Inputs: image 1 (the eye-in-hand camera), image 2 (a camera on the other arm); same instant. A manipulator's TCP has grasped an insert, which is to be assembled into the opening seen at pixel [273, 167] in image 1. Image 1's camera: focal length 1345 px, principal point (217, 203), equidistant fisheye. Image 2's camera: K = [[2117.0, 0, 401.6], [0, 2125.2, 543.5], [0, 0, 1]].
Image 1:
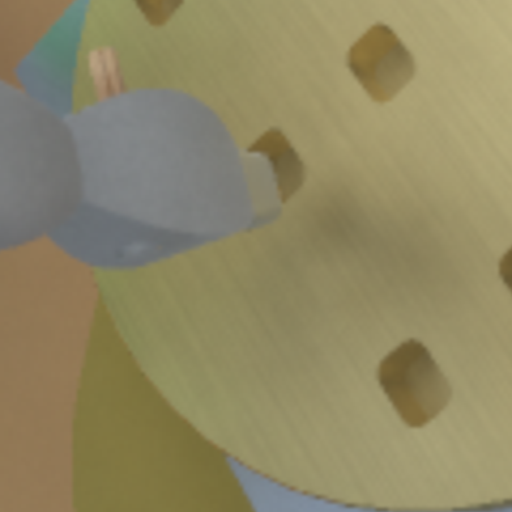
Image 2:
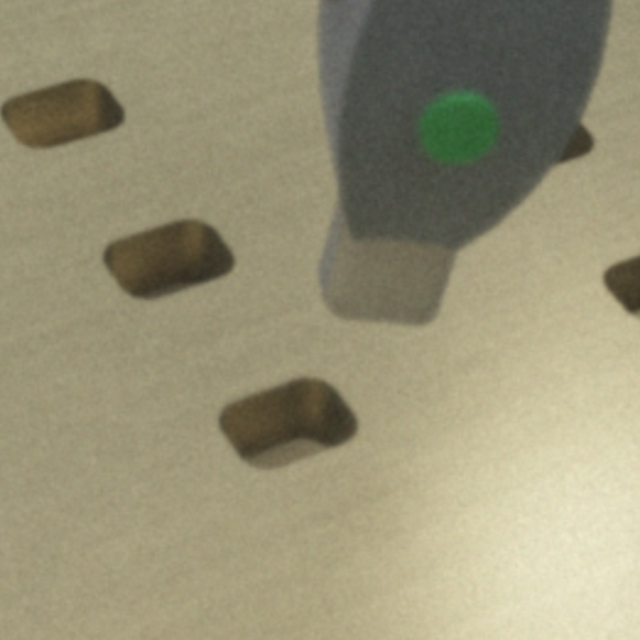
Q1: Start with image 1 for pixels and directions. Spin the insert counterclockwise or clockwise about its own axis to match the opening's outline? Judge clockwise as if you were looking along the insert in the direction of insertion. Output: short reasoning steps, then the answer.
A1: Across its leading end, its midline runs from (247, 159) to (264, 224)
Matched to the opening, that would run from (237, 166) to (275, 217)
So it's rolled about 23° clockwise
=> counterclockwise
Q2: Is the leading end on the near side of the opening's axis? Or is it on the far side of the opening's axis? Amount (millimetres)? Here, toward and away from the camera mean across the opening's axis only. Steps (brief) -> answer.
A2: Image 1: leading end at (255, 191), opening at (273, 167)
Image 2: leading end at (376, 295), opening at (288, 422)
Let g be the gap along the axis, d the offset away from image 1's camera, and s the offset downward in image 1
s ≈ 3.4 mm
In image 1 it looks 1.0 mm out along the axis: 0.6 g + 0.8 d - 0.01 s = 1.0
In image 2 it looks 9.3 mm out along the axis: 0.68 g - 0.66 d - 0.31 s = 9.3
Solving: g = 9.5 mm, d = -5.9 mm
=> 5.9 mm to the near side
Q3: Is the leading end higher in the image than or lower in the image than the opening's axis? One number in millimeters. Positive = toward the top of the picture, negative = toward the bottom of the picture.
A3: -3.4
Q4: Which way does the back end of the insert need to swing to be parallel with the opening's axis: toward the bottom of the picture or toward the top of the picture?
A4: up
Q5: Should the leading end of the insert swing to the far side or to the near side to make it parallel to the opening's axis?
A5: near side
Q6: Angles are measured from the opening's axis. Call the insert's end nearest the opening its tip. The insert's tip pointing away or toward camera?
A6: away
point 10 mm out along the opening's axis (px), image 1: (225, 151)
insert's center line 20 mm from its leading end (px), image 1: (159, 181)
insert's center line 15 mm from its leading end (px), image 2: (428, 120)
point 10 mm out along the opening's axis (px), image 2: (295, 323)
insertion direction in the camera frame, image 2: [-0.09, 0.64, 0.76]
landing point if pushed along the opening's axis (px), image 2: (366, 389)
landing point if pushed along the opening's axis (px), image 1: (301, 205)
